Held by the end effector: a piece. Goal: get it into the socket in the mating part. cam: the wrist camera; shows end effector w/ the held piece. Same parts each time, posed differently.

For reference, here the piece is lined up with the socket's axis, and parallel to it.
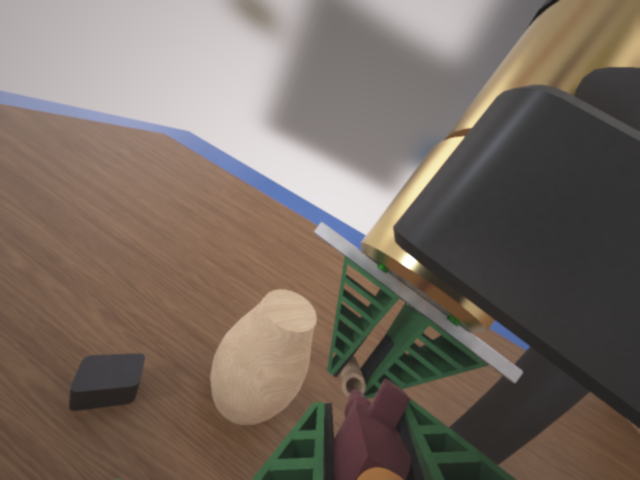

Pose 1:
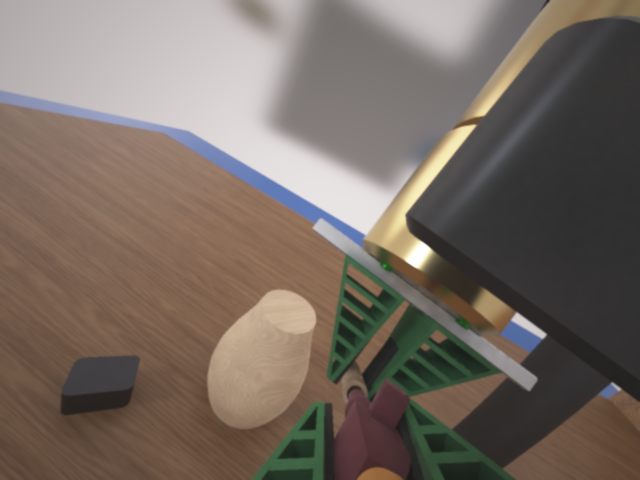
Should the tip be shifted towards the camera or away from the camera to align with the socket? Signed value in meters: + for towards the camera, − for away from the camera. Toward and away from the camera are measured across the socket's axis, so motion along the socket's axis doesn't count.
-0.0001
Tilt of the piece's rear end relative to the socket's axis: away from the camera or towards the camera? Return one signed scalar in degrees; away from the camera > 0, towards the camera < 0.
0.0
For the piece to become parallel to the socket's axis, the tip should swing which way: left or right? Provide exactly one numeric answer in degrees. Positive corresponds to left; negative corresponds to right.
0.1
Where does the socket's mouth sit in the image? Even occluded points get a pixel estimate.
(355, 394)
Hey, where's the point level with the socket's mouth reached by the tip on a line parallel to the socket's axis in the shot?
(355, 394)
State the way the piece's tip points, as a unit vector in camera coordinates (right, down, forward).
[0.02, 0.17, 0.98]

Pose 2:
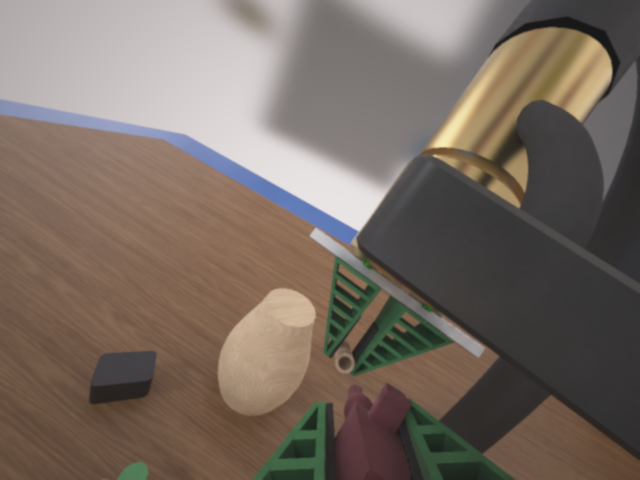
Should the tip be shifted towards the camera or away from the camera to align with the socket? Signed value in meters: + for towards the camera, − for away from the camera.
0.0012
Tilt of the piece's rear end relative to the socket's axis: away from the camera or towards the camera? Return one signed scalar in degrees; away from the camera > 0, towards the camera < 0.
5.6
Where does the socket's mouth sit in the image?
(344, 363)
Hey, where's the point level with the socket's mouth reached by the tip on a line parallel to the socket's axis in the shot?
(349, 365)
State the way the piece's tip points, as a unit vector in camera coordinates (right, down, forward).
[0.00, 0.08, 1.00]

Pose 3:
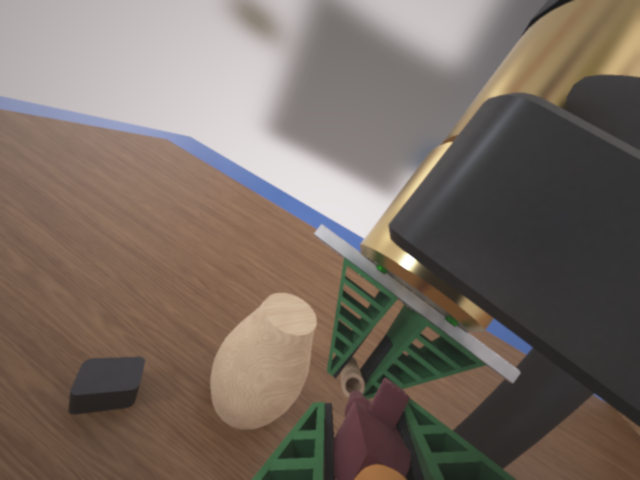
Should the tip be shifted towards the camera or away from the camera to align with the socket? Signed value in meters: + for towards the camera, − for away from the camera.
0.0002
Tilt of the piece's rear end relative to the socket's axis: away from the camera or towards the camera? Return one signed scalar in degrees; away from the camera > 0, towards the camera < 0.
0.0
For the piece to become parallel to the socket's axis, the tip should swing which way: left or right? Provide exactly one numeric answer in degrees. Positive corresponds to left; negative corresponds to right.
0.0
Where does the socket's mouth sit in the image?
(353, 386)
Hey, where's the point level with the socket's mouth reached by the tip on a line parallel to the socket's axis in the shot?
(353, 386)
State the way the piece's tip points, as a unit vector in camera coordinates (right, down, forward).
[0.02, 0.19, 0.98]
